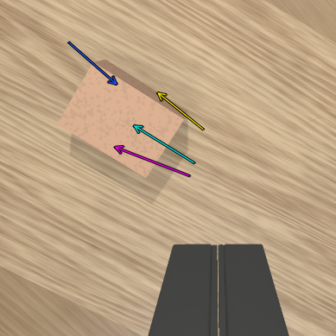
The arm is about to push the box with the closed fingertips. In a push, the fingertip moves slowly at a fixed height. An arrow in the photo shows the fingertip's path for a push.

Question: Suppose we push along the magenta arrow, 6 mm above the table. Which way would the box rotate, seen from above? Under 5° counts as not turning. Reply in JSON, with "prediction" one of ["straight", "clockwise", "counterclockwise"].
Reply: {"prediction": "clockwise"}
